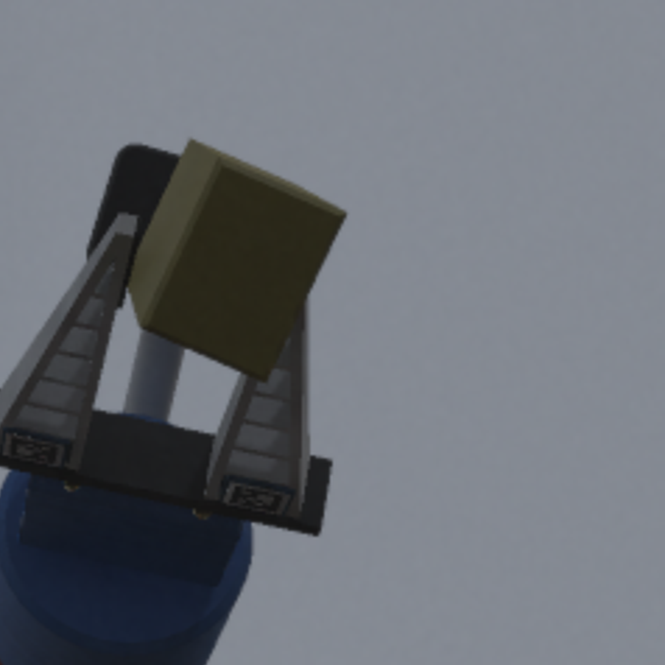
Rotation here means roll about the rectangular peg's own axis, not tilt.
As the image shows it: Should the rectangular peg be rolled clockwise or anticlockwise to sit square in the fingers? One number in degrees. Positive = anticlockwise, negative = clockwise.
+13

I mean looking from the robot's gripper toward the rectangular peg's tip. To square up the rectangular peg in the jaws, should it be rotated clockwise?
yes
